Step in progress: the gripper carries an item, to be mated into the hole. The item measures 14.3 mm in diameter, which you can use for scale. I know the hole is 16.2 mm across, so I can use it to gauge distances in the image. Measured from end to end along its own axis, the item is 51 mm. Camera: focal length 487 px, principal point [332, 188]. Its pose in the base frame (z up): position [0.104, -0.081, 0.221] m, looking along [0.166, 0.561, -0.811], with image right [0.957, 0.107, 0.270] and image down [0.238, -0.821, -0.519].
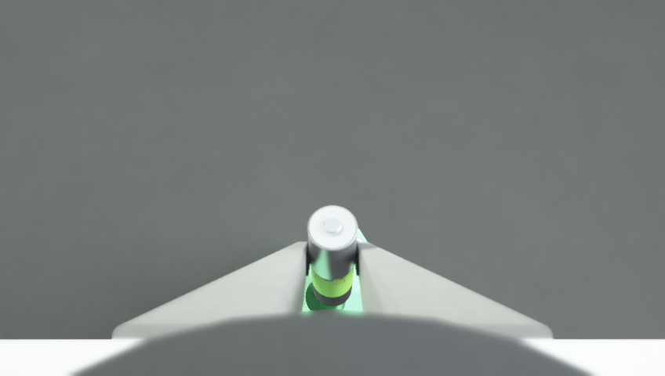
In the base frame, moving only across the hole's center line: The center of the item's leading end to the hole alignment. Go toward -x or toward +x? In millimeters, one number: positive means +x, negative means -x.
0.5
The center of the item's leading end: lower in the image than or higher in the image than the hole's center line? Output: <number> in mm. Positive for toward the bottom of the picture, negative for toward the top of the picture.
-2.1
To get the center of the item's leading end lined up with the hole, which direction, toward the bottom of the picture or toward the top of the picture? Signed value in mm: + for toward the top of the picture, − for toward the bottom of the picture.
-2.1
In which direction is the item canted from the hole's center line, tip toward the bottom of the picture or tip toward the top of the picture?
Down
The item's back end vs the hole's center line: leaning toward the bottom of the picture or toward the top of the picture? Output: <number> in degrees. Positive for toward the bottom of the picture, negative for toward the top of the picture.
-6
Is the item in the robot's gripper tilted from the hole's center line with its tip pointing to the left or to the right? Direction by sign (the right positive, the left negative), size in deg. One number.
20
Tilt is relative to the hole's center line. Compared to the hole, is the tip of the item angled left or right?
Right.
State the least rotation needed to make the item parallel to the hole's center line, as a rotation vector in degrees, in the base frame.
[3, 21, 2]
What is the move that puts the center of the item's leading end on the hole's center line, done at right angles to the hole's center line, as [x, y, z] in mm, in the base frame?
[0.5, -2.0, -0.3]
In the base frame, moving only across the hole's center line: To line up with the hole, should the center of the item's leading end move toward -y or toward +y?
-y
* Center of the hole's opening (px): [325, 297]
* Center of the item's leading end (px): [332, 287]
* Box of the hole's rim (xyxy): [305, 276, 345, 319]
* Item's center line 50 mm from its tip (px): [332, 226]
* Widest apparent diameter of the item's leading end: 39 px
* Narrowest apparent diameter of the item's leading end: 37 px
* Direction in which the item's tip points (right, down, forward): [0.00, 0.52, 0.86]
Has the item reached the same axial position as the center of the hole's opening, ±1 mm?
No
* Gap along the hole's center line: 7.5 mm
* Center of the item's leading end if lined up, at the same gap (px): [332, 293]
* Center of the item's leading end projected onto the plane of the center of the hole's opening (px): [325, 292]
